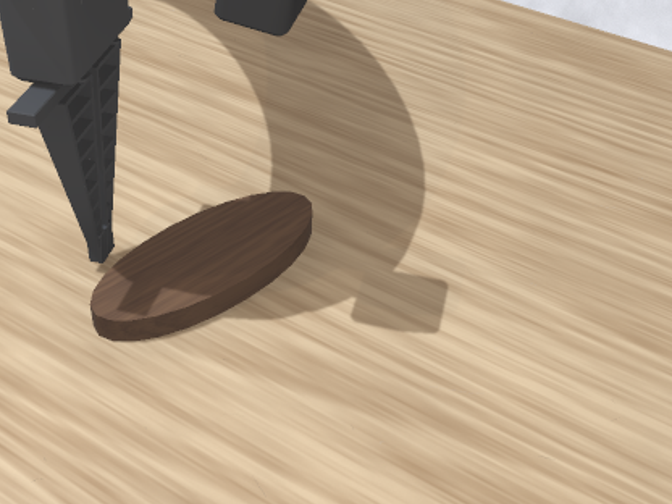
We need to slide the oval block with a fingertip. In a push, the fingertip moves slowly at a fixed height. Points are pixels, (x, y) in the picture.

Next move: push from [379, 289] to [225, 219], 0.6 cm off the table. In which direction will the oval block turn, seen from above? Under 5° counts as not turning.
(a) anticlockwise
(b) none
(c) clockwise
a

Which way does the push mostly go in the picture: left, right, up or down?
left
